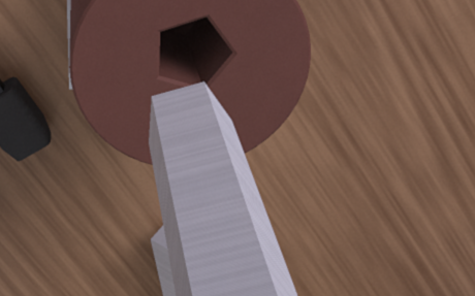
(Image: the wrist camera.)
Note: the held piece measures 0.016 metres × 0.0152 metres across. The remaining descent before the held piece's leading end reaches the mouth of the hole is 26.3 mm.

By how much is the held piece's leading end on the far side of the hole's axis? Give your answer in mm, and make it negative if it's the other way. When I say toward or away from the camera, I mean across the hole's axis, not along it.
1
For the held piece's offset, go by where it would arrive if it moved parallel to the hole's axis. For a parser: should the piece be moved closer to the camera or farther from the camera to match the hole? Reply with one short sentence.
It should be moved closer to the camera.
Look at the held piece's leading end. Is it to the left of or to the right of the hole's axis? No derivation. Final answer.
Left
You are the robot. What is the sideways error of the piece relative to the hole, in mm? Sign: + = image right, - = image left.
-5 mm
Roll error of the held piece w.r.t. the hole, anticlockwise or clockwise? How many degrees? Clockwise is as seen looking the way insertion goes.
Clockwise, 1.9 degrees
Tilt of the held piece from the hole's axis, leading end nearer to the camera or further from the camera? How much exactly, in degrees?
Nearer, 2.3 degrees
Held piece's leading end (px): (186, 119)
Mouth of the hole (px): (192, 54)
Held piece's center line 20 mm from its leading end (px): (202, 179)
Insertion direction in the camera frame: [0.03, -0.43, 0.90]
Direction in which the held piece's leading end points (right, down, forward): [0.02, -0.46, 0.89]
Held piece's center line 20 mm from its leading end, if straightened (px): (201, 175)
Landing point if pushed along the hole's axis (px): (171, 64)
